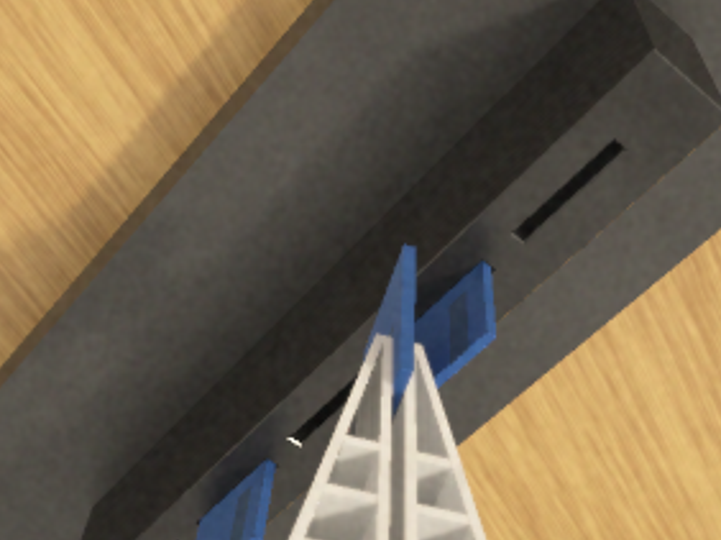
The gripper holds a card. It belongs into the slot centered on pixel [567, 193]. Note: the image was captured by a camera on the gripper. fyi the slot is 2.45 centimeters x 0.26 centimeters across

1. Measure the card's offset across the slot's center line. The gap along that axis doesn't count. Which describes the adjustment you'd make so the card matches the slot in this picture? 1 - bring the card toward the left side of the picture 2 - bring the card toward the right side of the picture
2
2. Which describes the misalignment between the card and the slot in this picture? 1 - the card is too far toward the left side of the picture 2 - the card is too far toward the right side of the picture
1
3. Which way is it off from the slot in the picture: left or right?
Left
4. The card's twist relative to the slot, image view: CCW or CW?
CCW
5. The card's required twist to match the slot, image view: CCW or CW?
CW
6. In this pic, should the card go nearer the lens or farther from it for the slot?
Nearer
